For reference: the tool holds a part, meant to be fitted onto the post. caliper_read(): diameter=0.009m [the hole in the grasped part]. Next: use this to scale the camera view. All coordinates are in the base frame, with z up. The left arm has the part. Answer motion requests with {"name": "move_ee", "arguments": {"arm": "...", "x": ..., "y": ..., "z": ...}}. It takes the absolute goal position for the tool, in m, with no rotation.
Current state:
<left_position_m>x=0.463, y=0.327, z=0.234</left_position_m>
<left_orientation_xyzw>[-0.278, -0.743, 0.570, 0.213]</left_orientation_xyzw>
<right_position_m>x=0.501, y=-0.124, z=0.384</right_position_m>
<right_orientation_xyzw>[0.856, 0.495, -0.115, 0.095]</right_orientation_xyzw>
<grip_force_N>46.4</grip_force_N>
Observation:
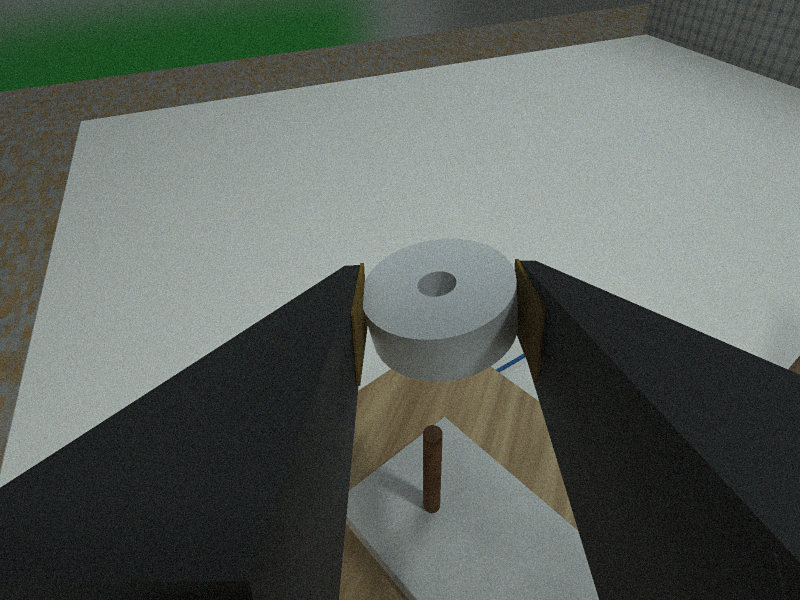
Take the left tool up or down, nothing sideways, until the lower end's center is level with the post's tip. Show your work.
Now at x=0.463, y=0.327, z=0.234
Move by x=0.000, y=0.000, z=-0.049
x: 0.463 + 0.000 = 0.463
y: 0.327 + 0.000 = 0.327
z: 0.234 - 0.049 = 0.185
Answer: {"name": "move_ee", "arguments": {"arm": "left", "x": 0.463, "y": 0.327, "z": 0.185}}
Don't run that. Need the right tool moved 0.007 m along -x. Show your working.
Now at x=0.501, y=-0.124, z=0.384
Move by x=-0.007, y=0.000, z=0.000
x: 0.501 - 0.007 = 0.494
y: -0.124 + 0.000 = -0.124
z: 0.384 + 0.000 = 0.384
Answer: {"name": "move_ee", "arguments": {"arm": "right", "x": 0.494, "y": -0.124, "z": 0.384}}
